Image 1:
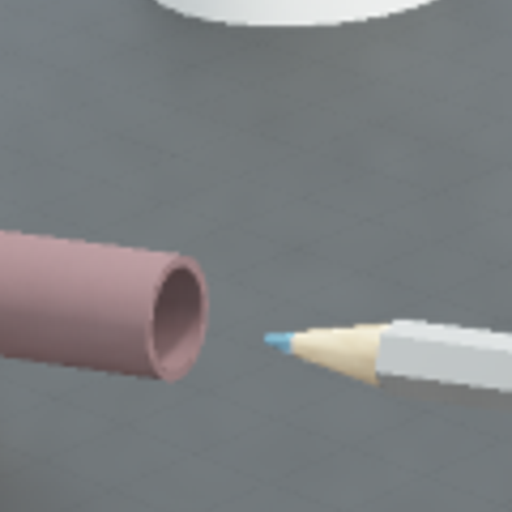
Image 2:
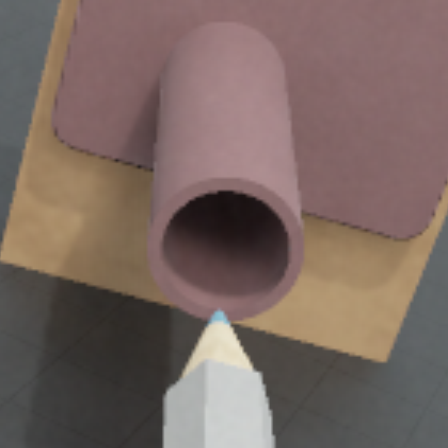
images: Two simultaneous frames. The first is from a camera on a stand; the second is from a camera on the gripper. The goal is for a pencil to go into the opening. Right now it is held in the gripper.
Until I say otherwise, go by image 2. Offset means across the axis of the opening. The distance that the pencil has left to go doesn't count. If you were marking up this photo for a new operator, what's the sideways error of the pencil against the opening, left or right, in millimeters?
Left, 0.7 mm

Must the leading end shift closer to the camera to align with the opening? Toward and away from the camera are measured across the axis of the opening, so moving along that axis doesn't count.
yes

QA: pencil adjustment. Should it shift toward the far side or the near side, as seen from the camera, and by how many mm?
Near side, 0.8 mm
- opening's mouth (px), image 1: [177, 318]
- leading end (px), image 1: [265, 339]
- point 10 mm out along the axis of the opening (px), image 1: [253, 328]
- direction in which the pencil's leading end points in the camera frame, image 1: [-0.93, -0.15, 0.33]
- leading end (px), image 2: [218, 314]
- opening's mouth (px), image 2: [225, 251]
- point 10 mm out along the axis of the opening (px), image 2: [226, 298]
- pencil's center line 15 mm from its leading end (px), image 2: [219, 397]
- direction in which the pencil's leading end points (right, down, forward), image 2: [0.00, -0.57, 0.82]
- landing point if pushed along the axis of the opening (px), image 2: [218, 259]
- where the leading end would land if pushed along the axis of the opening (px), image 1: [176, 327]
